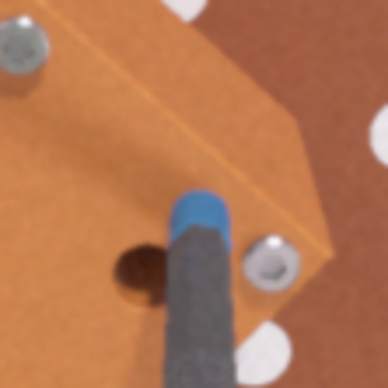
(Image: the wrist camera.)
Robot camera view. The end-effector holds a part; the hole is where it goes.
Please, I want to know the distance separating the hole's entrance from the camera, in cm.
18.5 cm
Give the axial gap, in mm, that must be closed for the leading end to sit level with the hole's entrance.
0.2 mm
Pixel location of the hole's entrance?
(147, 277)
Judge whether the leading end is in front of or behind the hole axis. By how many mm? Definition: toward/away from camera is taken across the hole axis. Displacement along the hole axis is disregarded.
7.9 mm in front
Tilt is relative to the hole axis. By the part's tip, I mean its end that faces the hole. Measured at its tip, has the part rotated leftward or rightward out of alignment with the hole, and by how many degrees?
Rightward, 2°
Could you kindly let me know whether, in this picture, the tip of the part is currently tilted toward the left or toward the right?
The tip is tilted toward the right.
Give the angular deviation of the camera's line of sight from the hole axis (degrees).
24
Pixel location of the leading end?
(200, 215)
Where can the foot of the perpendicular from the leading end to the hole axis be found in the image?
(147, 278)
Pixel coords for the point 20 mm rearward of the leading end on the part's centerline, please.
(200, 282)
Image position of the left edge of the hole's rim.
(111, 278)
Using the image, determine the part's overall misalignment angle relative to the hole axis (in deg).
2
